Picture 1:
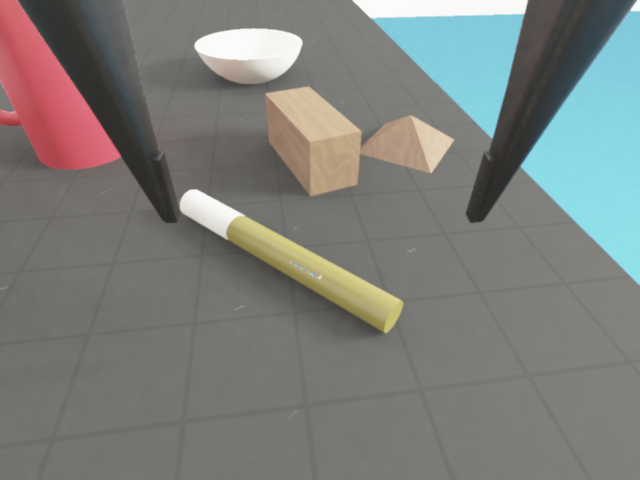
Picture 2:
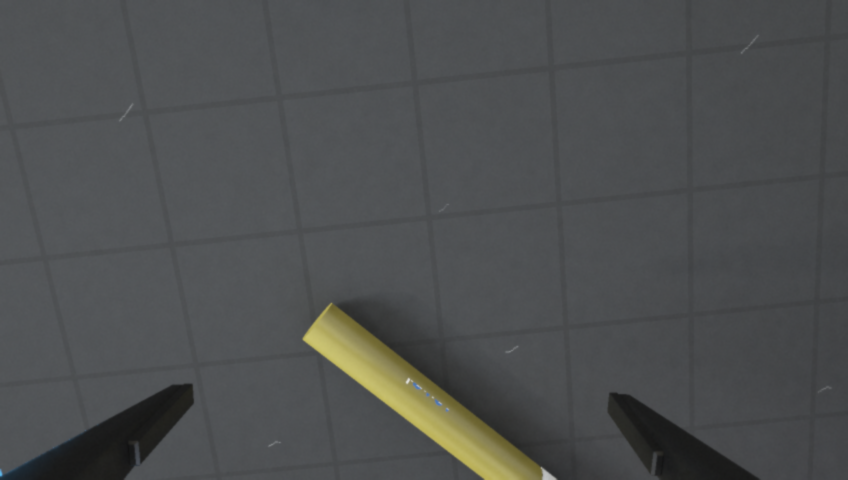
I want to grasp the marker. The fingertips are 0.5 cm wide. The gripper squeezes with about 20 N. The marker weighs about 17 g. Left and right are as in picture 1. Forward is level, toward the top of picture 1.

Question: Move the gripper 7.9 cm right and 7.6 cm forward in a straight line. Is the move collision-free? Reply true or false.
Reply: true
